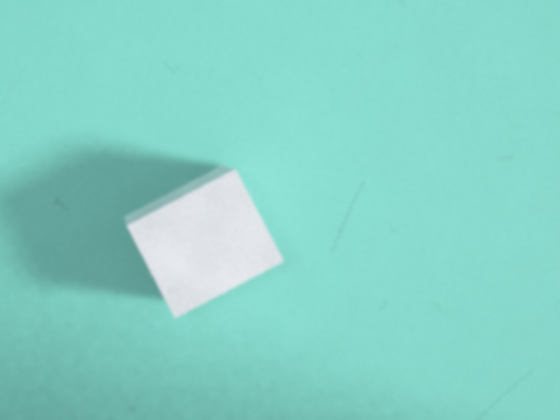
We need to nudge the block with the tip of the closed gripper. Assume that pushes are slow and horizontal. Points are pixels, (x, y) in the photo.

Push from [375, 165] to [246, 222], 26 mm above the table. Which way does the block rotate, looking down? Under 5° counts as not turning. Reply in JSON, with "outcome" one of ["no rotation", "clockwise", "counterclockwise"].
{"outcome": "no rotation"}
